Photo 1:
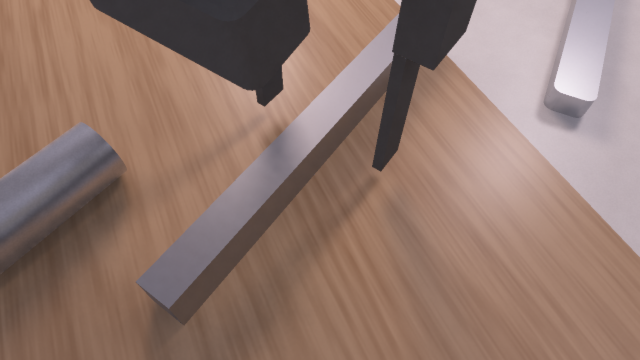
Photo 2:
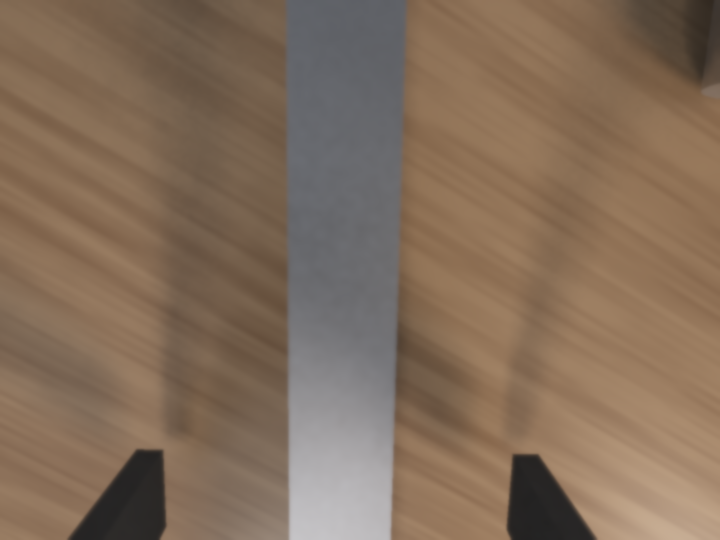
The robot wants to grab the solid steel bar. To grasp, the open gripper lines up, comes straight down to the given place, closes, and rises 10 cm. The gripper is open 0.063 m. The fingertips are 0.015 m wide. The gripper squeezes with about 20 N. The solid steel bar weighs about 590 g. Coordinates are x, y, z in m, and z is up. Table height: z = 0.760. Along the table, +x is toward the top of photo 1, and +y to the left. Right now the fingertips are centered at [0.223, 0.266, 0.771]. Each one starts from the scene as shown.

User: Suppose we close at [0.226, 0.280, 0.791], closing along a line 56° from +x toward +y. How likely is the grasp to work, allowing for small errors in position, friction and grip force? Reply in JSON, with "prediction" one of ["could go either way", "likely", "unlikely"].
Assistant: {"prediction": "unlikely"}

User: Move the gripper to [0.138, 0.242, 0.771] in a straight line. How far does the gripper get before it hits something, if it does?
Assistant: About 0.030 m

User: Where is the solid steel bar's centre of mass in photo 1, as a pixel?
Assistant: [322, 128]

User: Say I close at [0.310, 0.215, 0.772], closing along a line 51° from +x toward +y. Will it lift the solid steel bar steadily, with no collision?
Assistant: No

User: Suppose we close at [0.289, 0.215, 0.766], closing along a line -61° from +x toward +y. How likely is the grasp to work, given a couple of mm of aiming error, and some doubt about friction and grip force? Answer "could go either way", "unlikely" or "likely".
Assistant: unlikely

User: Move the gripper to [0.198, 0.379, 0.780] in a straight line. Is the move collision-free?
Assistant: No
